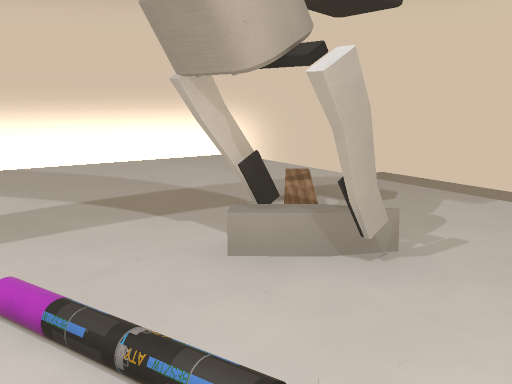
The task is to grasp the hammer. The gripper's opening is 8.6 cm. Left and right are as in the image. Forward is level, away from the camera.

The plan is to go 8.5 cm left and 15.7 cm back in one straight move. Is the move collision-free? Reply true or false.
false
